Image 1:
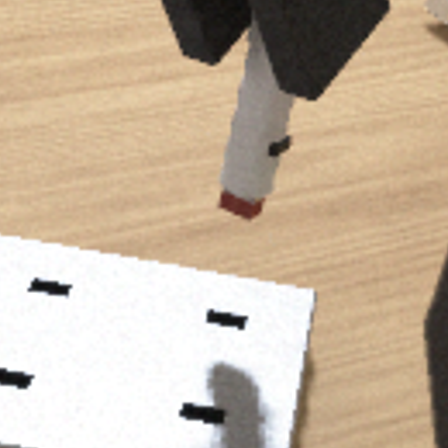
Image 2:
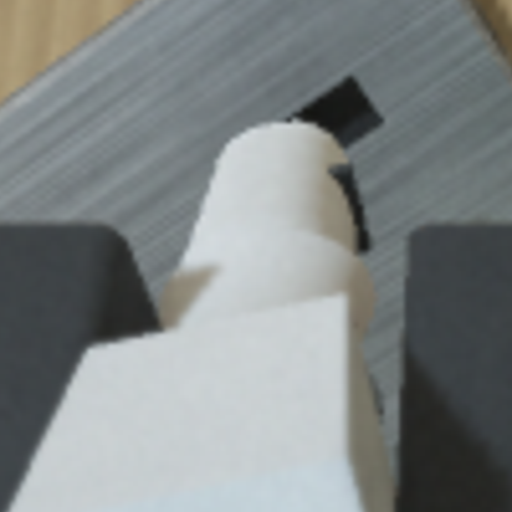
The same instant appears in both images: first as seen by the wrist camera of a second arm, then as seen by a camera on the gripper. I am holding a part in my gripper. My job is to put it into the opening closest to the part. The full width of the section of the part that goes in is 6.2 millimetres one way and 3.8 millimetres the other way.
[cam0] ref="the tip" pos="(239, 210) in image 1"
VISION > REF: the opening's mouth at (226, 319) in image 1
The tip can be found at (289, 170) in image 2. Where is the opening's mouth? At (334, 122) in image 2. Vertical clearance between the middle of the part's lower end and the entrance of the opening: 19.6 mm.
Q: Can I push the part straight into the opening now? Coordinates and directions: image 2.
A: Not yet. Tilt the part's tail end 4 deg away from the viewer, pivoting on its tip. Roll it 22 deg anticlockwise, as seen from its tail end. Shift the part 3 mm to the right and 1 mm away from the viewer. Then slide it straight in.
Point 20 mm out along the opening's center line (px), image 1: (242, 216)
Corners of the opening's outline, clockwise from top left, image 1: (208, 309), (248, 316), (245, 330), (204, 322)
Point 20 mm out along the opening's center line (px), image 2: (320, 198)
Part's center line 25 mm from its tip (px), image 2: (271, 283)
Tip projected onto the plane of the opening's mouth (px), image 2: (307, 99)
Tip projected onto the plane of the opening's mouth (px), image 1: (224, 310)

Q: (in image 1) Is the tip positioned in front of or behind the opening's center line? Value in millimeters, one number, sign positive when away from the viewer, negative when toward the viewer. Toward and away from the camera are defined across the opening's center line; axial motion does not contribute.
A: 3

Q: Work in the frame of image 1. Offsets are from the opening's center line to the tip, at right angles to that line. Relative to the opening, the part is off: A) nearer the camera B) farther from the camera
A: B

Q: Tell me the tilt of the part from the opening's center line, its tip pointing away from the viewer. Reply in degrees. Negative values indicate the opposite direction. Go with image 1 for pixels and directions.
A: -1

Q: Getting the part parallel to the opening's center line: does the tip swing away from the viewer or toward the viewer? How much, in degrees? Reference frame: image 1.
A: 1 deg away
